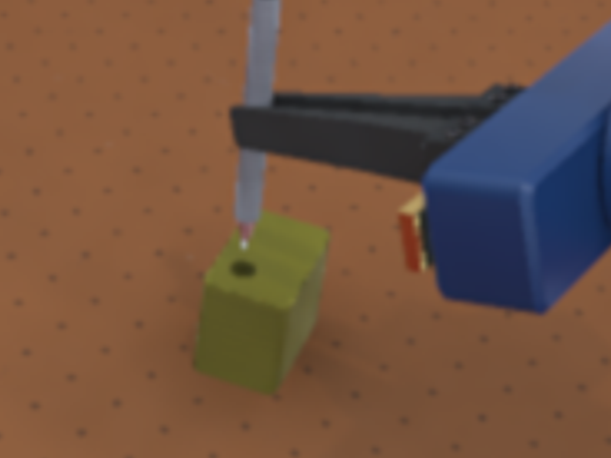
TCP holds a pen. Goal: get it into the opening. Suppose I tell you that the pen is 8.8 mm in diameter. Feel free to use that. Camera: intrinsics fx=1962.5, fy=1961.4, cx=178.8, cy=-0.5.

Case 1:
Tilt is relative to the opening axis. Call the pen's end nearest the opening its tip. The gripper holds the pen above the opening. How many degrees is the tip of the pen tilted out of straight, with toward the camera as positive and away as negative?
-4.7°

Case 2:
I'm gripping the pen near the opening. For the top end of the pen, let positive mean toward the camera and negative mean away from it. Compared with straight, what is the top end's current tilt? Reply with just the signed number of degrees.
4.7

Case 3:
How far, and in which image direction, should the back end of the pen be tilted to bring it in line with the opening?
2.4° to the right

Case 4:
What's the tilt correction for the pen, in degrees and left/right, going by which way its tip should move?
2.4° left

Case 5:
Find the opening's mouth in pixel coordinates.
(242, 269)

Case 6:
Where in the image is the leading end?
(244, 247)

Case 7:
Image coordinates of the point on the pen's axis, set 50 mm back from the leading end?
(255, 127)

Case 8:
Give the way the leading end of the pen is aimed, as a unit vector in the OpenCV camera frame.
[-0.05, 0.84, 0.55]

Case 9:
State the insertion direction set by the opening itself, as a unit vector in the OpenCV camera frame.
[-0.10, 0.87, 0.48]

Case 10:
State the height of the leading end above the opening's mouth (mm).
8.1 mm

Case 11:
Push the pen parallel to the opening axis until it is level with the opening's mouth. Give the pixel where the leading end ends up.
(241, 266)
